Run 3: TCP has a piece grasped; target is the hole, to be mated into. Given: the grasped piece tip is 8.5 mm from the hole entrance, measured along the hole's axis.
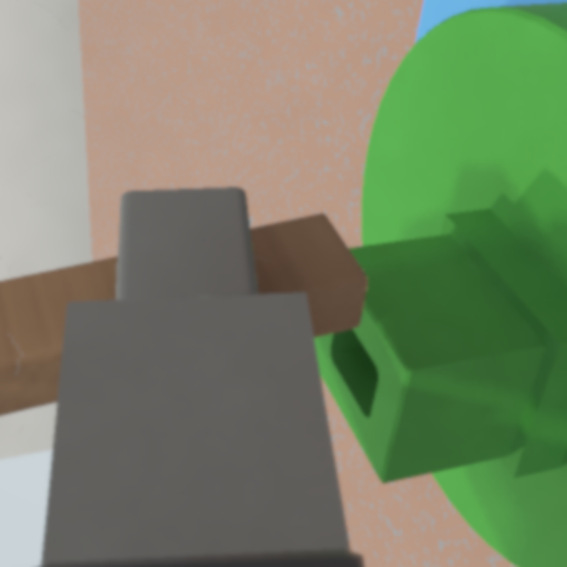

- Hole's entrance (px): (353, 363)
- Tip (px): (341, 268)
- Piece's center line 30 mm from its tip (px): (72, 330)
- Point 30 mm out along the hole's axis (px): (128, 403)
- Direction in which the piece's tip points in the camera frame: [0.95, -0.17, 0.28]
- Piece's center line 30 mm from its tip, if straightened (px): (70, 307)

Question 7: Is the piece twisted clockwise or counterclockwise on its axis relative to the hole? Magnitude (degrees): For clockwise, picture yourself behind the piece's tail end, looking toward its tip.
Clockwise, 4°

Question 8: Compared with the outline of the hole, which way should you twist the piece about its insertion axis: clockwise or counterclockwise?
Twist it counterclockwise.

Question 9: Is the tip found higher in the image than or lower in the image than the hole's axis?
Higher

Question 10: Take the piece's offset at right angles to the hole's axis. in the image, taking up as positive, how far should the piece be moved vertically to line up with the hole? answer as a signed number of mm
-11 mm

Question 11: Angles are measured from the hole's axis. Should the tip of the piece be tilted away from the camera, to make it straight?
Yes

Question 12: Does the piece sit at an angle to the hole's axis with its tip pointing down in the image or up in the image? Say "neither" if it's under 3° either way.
Up

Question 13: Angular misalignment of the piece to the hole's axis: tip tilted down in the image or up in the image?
Up

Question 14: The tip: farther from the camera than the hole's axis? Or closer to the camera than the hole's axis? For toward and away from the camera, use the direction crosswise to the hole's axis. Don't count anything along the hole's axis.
Closer
